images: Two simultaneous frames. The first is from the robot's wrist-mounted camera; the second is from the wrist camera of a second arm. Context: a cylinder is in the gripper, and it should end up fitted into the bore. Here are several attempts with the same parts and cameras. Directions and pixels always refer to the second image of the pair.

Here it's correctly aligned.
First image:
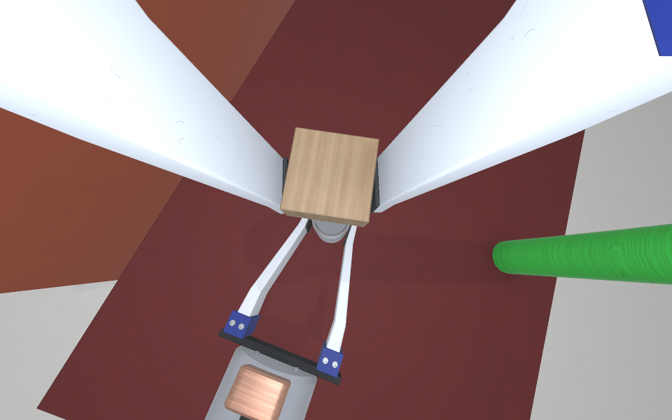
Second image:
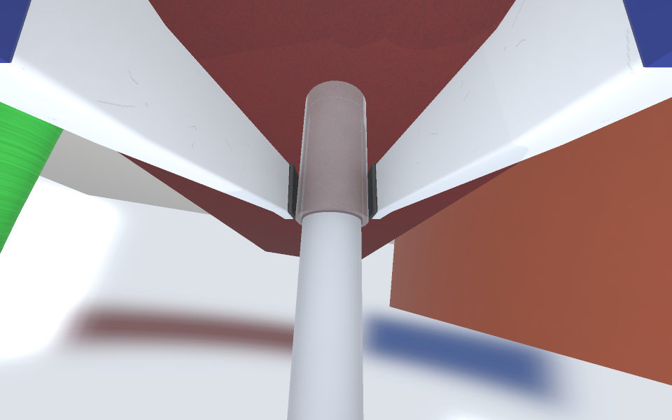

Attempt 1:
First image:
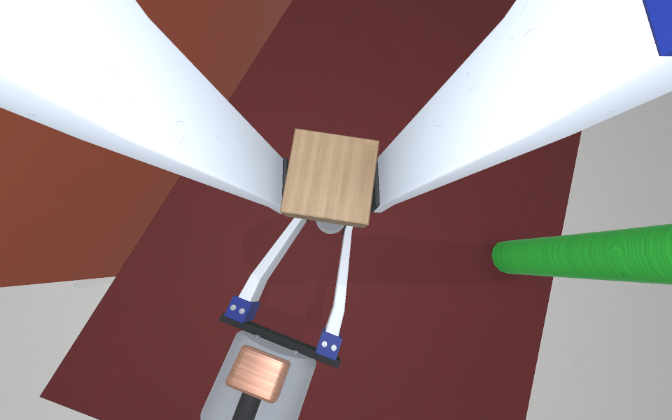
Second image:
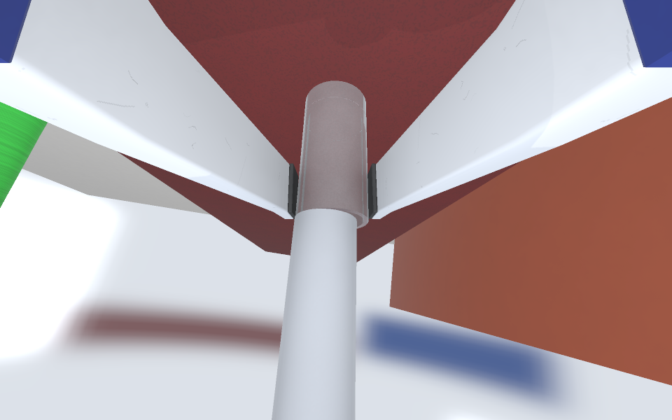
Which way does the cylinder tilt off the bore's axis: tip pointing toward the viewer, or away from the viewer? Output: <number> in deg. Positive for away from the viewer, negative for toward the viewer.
2
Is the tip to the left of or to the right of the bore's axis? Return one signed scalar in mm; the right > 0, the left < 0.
-3
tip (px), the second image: (325, 220)

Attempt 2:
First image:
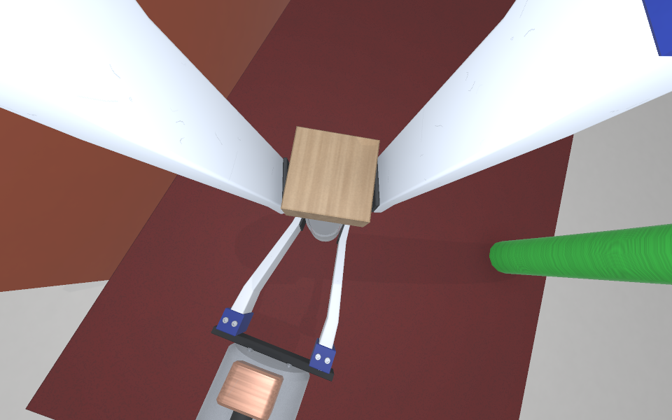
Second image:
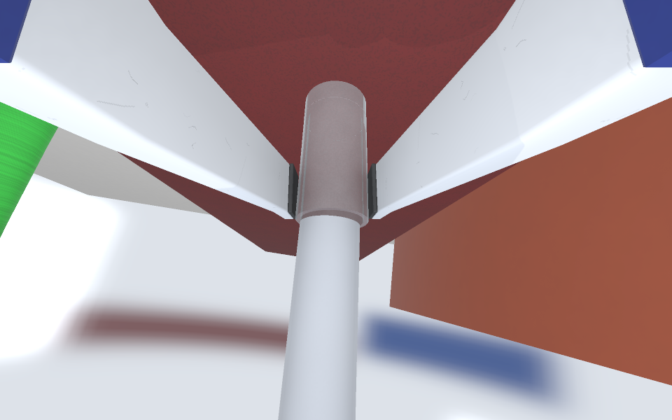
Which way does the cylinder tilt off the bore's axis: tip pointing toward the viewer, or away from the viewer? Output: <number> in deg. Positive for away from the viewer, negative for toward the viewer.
-1
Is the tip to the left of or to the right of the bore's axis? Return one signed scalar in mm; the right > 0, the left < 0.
-1
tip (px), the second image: (330, 225)

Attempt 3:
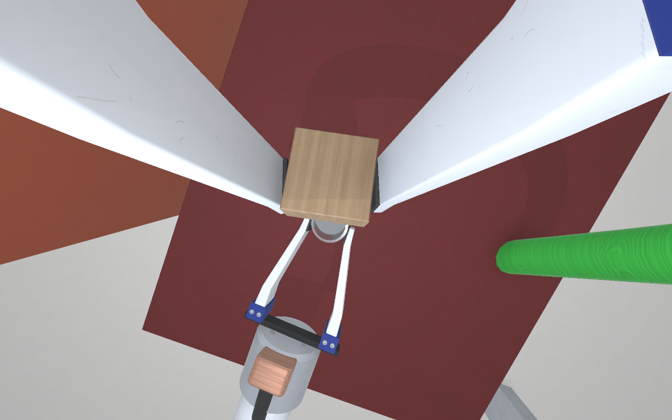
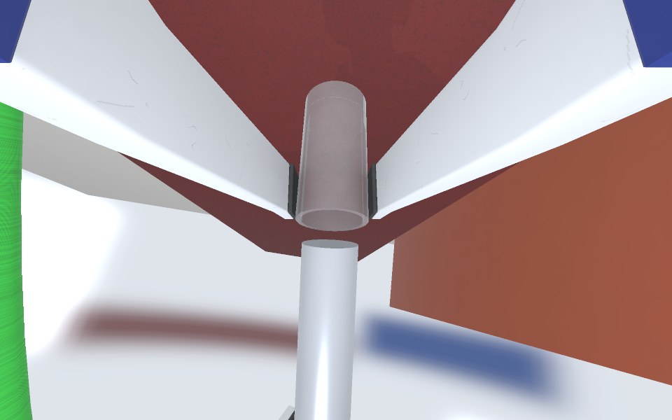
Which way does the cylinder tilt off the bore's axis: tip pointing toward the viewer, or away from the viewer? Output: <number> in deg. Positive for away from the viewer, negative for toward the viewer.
-22
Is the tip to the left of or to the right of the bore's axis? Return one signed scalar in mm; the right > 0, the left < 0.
-1
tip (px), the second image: (330, 243)

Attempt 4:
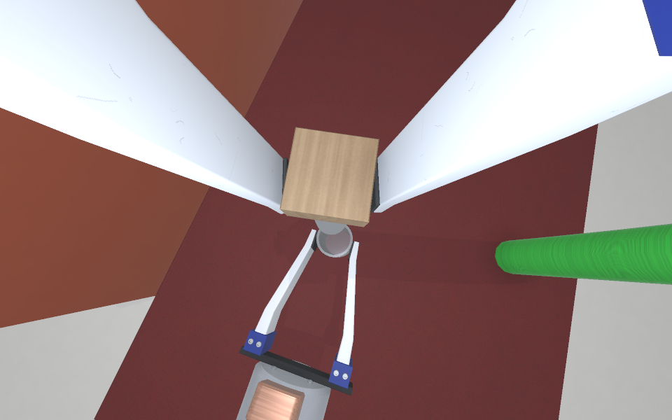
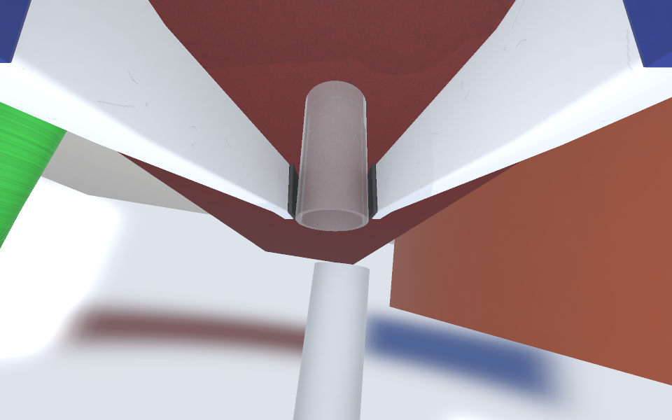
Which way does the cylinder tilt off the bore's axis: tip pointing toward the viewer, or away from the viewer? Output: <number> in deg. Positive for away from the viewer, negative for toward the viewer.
-1
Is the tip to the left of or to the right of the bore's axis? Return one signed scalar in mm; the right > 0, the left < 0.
6
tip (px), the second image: (341, 266)

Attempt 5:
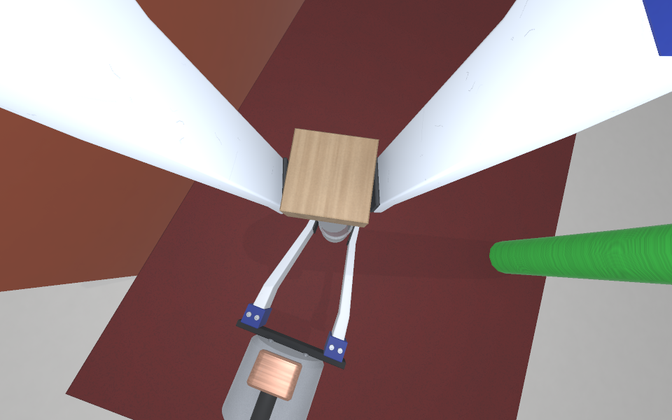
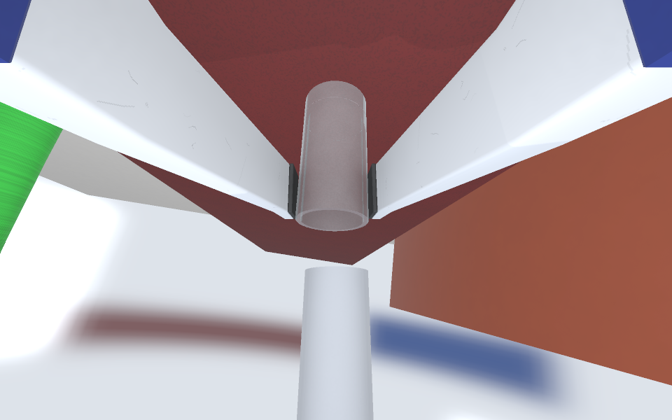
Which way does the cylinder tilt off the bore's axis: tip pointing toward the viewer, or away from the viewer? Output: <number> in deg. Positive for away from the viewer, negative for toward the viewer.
1
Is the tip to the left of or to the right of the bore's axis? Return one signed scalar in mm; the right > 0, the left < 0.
3
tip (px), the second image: (336, 271)
